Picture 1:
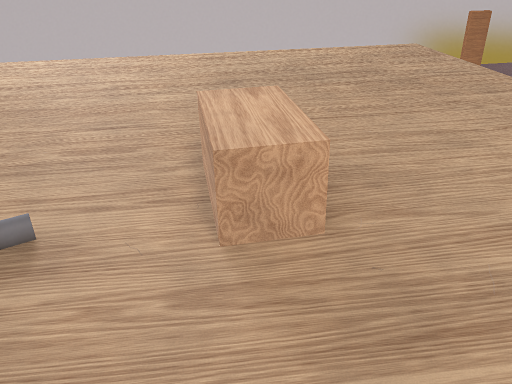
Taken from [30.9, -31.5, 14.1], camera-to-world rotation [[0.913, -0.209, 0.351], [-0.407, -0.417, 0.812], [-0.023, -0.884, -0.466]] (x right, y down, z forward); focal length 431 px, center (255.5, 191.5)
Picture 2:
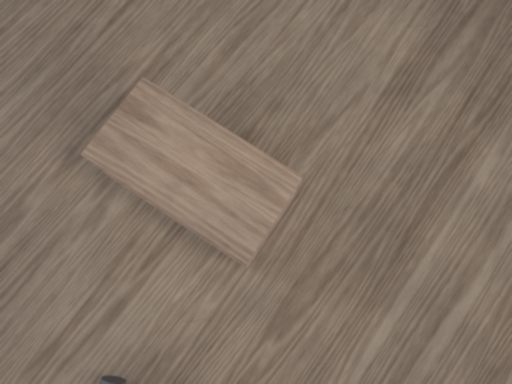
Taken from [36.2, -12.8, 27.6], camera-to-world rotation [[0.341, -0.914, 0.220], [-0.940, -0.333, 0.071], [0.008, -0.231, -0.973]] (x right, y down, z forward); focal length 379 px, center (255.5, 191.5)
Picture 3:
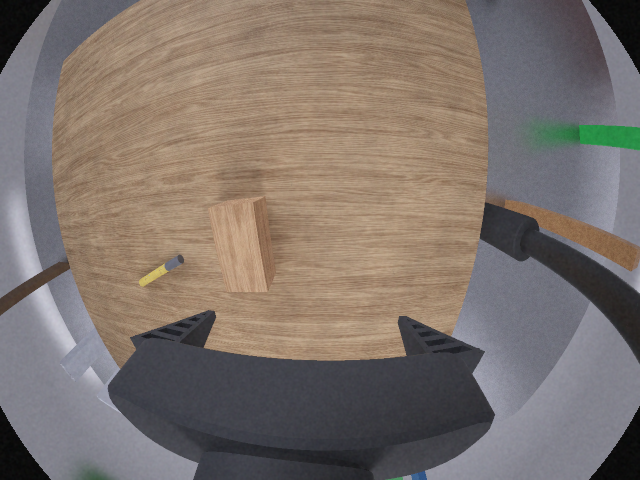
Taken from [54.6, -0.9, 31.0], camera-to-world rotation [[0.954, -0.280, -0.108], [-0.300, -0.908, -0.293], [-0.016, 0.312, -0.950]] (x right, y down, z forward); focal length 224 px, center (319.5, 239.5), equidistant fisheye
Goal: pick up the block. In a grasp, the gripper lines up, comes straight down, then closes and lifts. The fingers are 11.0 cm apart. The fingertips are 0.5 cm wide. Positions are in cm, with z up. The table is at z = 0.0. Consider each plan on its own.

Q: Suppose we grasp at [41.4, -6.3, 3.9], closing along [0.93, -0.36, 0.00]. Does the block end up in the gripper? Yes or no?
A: Yes

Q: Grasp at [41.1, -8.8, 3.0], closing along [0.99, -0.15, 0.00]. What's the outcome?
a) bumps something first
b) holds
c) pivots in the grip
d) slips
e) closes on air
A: b

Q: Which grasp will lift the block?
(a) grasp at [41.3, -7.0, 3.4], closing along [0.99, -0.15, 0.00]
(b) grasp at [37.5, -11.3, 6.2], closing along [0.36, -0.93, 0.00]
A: (a)

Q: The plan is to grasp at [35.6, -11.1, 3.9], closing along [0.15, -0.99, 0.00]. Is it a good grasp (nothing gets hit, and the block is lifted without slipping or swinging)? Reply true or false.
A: false

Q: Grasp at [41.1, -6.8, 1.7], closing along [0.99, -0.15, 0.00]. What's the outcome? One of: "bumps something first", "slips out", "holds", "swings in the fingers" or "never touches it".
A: holds

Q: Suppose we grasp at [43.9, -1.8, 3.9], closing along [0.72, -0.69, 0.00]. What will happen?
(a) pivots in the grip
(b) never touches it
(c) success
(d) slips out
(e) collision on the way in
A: d

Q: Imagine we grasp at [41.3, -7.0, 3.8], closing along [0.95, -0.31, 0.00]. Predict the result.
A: It's held firmly, and lifts cleanly.

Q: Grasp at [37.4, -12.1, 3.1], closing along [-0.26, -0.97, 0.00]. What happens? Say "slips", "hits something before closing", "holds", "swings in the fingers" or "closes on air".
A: hits something before closing

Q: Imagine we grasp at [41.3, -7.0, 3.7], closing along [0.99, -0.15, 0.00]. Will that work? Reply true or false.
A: true
